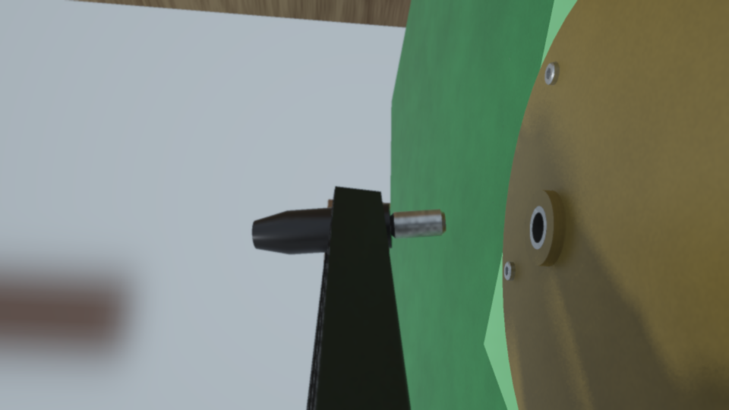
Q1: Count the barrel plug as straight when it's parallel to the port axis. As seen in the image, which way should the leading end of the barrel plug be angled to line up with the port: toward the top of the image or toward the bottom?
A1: bottom
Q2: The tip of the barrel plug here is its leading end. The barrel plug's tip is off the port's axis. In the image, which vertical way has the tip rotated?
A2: Up
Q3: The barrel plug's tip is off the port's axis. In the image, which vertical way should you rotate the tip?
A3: Down
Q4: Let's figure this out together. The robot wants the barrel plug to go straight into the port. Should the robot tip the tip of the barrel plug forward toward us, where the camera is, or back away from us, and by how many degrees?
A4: Back away from us, 7 degrees.
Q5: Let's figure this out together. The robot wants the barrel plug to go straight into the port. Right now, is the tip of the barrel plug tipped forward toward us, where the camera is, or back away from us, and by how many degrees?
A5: Forward toward us, 7 degrees.
